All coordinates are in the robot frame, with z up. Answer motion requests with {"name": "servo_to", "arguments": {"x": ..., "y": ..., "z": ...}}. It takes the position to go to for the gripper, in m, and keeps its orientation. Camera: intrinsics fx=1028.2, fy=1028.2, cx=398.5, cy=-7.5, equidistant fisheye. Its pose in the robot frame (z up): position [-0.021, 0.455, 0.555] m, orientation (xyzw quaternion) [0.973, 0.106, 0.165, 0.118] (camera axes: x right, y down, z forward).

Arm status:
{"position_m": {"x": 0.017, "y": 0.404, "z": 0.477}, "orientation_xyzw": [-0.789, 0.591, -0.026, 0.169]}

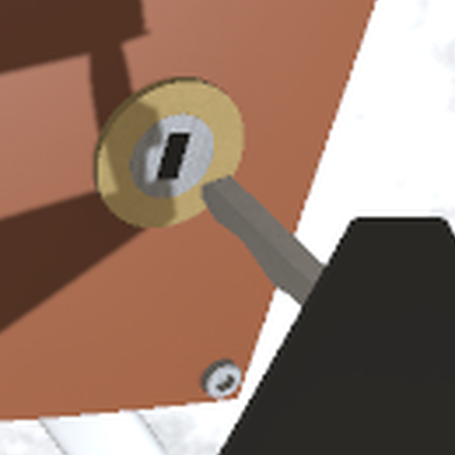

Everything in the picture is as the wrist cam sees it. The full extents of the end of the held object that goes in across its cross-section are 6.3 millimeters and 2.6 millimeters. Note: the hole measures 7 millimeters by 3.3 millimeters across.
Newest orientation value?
[-0.789, 0.591, -0.026, 0.169]
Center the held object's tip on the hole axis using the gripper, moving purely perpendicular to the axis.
{"name": "servo_to", "arguments": {"x": 0.019, "y": 0.401, "z": 0.476}}
